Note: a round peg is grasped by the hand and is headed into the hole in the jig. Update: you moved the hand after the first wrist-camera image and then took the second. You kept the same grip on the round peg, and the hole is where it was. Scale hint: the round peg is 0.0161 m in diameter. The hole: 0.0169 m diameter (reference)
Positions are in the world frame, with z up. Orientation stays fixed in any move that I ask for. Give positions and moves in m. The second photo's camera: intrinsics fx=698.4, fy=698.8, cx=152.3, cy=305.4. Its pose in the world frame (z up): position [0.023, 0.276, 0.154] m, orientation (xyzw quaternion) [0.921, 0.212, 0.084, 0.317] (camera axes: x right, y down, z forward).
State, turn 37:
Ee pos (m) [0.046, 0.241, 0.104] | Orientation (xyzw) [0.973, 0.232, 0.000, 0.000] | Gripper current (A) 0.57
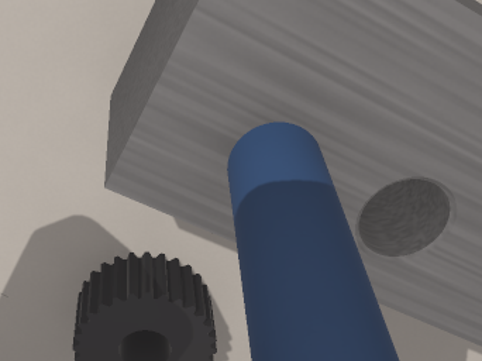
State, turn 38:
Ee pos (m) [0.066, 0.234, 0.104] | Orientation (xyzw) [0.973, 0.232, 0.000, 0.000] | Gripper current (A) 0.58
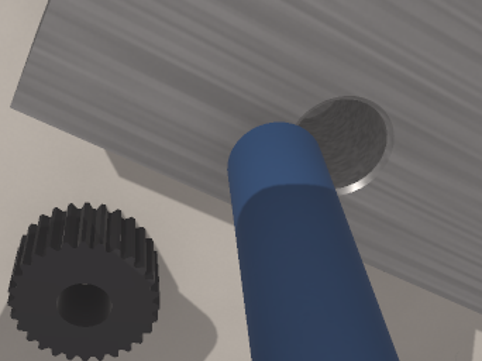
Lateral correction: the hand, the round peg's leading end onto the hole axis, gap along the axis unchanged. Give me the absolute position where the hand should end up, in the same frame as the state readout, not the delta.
[0.076, 0.241, 0.104]
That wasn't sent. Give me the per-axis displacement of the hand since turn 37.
[0.020, -0.007, 0.000]
